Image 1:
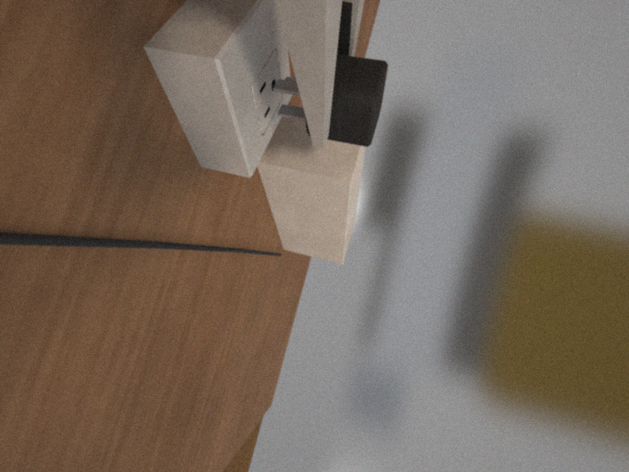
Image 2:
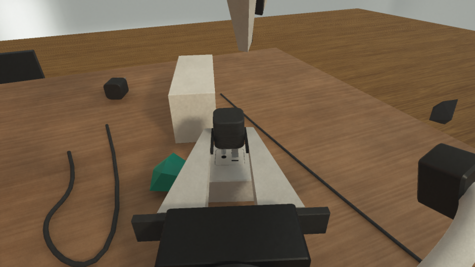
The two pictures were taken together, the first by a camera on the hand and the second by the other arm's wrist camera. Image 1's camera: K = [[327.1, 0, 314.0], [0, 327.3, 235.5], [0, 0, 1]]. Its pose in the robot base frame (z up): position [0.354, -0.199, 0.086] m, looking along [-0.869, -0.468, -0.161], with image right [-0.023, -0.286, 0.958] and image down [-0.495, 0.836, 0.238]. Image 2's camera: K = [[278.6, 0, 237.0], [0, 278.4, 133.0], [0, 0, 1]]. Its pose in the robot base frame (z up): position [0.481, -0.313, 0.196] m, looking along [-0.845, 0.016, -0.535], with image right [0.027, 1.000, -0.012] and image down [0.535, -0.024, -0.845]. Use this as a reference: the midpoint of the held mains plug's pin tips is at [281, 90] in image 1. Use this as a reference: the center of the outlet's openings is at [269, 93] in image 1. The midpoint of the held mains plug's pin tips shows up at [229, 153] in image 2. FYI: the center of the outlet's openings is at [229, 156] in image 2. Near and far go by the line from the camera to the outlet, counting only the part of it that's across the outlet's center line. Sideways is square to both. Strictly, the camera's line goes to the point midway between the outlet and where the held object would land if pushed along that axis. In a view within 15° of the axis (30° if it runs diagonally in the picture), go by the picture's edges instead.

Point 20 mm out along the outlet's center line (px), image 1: [311, 100]
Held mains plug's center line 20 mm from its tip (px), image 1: [324, 97]
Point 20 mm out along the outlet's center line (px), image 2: [229, 140]
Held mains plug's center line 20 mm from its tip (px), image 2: [229, 136]
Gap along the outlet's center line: 6.2 mm
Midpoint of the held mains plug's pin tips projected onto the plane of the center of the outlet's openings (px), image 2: [229, 158]
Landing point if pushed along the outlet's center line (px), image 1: [268, 88]
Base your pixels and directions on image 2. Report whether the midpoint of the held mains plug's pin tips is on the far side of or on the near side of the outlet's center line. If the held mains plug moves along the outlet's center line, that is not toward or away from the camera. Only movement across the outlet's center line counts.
Near side
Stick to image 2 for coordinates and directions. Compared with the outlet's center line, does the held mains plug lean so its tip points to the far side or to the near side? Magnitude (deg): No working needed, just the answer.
Far side, 1 degree
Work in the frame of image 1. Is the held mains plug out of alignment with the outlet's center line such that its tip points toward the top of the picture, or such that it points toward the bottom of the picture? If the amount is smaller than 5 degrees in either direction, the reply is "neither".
neither
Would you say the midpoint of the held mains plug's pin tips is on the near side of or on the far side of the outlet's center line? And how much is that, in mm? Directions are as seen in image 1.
Near side, 1.7 mm
